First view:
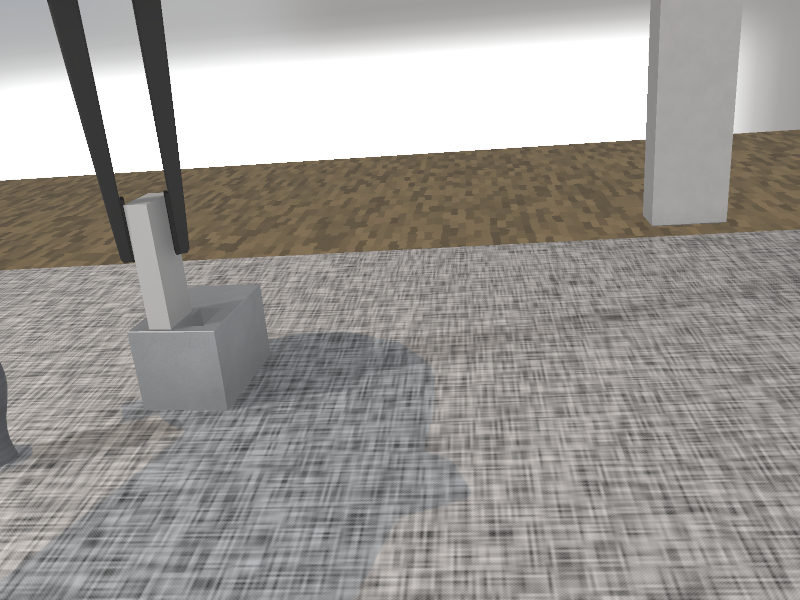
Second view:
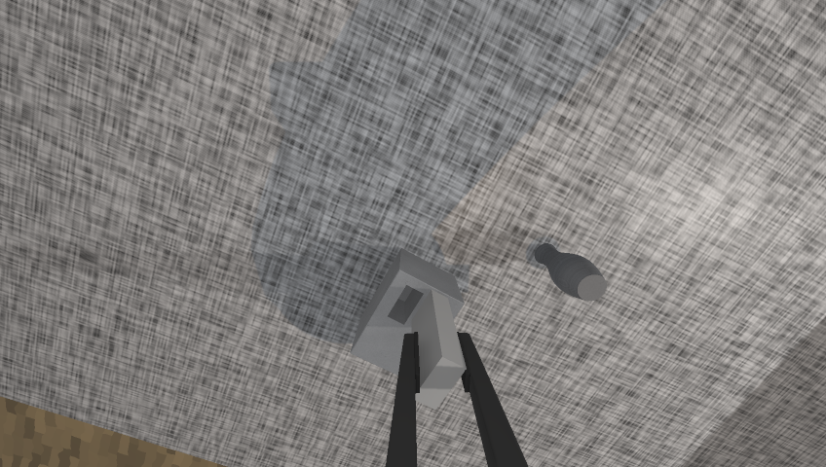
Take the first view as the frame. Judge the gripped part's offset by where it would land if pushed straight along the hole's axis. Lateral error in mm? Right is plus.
-14.0 mm

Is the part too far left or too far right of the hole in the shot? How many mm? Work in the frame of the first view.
Left, 14.0 mm

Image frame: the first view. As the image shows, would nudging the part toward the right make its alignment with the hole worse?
No

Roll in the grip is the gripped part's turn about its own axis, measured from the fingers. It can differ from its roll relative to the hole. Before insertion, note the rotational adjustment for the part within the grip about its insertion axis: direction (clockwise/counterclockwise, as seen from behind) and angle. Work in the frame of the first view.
Counterclockwise, 31°

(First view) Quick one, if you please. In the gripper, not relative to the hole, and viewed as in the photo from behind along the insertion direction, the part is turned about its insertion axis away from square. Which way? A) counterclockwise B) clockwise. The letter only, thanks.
B

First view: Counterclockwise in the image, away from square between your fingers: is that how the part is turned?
No
